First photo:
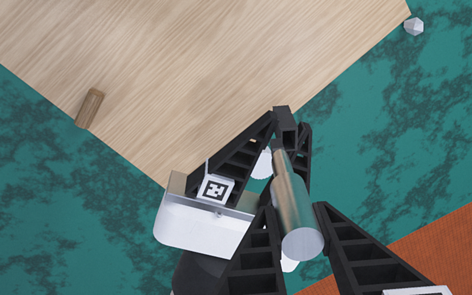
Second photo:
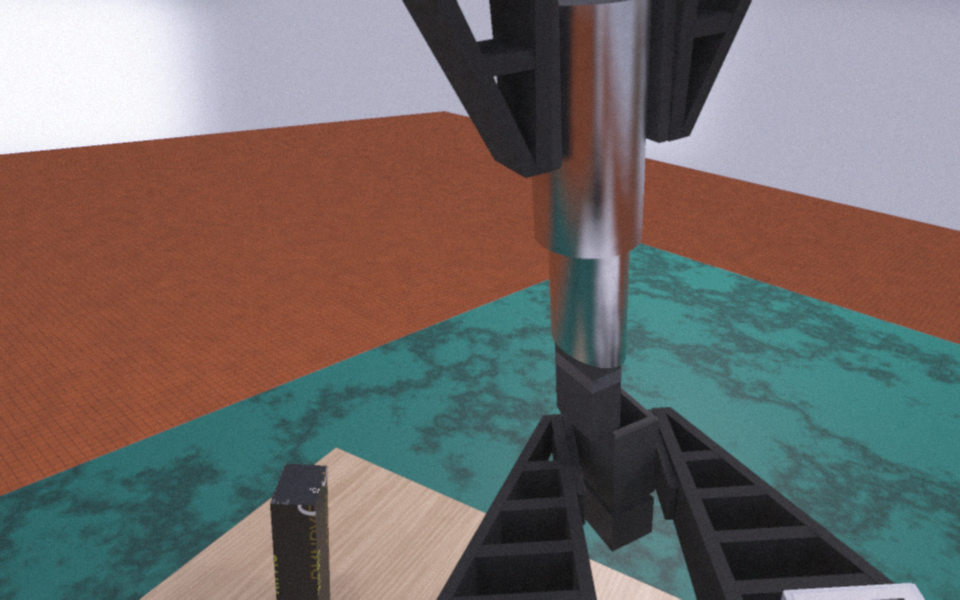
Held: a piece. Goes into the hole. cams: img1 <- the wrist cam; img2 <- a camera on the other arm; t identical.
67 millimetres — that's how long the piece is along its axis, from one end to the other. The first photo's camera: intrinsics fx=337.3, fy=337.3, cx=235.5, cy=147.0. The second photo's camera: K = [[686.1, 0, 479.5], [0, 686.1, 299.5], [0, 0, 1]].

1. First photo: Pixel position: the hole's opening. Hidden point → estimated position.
[288, 140]

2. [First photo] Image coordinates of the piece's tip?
[275, 145]

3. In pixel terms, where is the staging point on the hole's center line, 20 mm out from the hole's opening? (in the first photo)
[296, 161]

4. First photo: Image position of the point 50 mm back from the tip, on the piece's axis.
[293, 212]

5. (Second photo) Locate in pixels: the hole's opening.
[613, 405]

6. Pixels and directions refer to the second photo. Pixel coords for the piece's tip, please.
[587, 422]

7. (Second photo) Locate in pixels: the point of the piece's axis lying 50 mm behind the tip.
[586, 131]

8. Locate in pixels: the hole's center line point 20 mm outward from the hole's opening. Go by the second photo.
[615, 308]

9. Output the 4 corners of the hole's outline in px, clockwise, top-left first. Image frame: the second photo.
[580, 395], [610, 383], [648, 416], [616, 430]

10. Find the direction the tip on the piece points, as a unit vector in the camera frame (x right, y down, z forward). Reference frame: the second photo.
[0.08, 0.86, 0.50]

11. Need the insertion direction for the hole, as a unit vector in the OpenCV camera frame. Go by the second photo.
[0.08, 0.86, 0.50]

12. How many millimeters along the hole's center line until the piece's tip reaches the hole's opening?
1 mm

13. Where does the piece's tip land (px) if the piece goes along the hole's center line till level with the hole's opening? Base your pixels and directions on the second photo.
[587, 425]

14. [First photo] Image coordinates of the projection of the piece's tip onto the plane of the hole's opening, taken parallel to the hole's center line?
[275, 144]

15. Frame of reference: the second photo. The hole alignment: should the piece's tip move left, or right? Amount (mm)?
Right, 4 mm

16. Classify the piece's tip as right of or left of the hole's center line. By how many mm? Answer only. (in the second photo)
Left, 4 mm

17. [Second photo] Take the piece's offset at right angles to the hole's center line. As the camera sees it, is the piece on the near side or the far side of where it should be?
the near side

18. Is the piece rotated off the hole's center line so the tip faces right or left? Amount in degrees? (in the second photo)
0.0 degrees

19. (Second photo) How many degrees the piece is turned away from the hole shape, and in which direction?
3.3° counterclockwise

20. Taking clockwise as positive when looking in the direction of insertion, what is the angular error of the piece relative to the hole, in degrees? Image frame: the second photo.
-3.3°

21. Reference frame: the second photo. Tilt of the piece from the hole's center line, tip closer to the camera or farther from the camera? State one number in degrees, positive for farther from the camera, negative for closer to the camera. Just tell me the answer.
0.0

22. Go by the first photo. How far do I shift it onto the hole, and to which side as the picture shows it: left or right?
7 mm to the right
